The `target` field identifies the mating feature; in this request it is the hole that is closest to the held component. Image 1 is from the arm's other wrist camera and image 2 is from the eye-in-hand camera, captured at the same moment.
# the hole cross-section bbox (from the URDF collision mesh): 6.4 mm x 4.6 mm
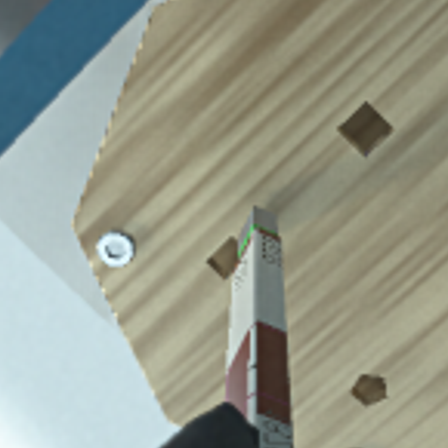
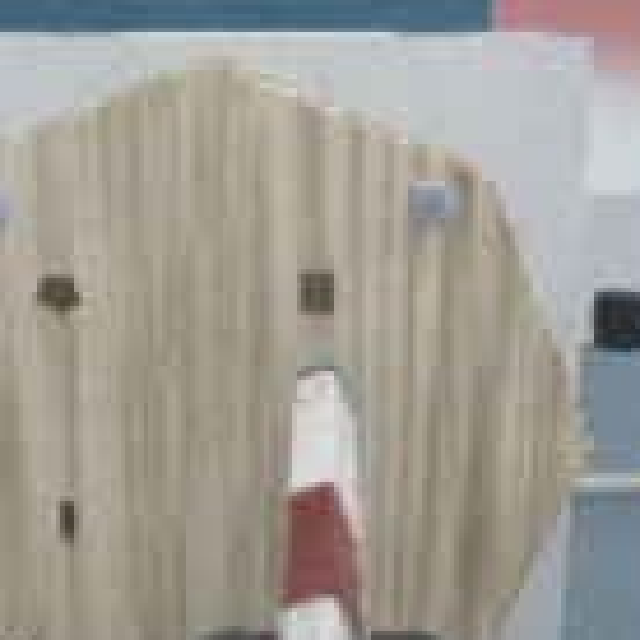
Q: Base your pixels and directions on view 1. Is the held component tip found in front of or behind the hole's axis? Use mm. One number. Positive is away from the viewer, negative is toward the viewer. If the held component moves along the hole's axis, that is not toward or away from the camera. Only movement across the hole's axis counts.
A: -7.4
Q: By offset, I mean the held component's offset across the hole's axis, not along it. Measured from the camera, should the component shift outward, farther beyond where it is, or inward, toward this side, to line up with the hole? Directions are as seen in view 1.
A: Outward
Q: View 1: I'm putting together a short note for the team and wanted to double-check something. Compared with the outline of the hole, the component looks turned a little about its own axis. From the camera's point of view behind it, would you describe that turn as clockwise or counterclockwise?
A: Counterclockwise
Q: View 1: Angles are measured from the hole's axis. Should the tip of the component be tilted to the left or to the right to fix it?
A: The tip should be tilted to the right.
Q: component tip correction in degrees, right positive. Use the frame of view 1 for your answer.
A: 5
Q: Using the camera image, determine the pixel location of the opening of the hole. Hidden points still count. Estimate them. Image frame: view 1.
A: (228,258)
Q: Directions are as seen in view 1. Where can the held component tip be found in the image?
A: (257,225)
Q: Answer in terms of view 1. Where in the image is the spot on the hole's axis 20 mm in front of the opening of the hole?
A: (213,303)
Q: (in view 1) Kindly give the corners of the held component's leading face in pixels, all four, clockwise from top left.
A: (254,204), (276,214), (261,245), (238,235)
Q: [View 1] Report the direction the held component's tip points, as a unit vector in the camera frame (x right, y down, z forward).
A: [0.00, -0.21, 0.98]
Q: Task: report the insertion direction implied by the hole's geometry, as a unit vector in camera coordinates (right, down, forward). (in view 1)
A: [0.08, -0.20, 0.98]
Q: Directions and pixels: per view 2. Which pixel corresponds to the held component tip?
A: (326,359)
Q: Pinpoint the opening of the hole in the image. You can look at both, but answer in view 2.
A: (318,296)
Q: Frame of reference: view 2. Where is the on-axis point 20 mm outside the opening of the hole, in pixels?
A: (328,336)
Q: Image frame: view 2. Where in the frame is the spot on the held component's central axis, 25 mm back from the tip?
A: (325,431)
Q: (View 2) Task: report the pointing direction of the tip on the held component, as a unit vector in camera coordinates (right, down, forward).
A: [0.00, -0.21, 0.98]
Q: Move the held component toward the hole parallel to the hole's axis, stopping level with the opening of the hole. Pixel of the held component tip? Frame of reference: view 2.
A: (325,356)
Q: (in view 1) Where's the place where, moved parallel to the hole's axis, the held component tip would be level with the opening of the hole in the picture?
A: (258,222)
